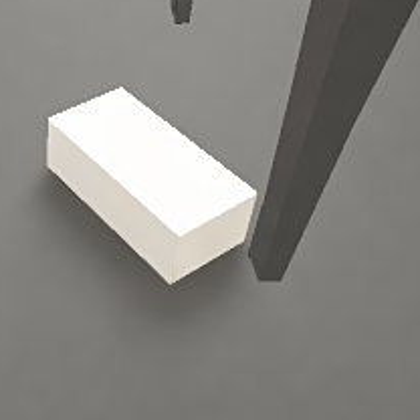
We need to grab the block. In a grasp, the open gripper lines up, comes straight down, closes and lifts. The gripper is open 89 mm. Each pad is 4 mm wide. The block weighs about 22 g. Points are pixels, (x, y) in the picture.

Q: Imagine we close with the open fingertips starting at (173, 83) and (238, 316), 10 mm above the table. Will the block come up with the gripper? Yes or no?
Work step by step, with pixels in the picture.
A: Way in: clear.
The fingers overlap it by 8 mm from their tips.
They meet a corner or a slope.
That's too steep for friction to hold.
Answer: No
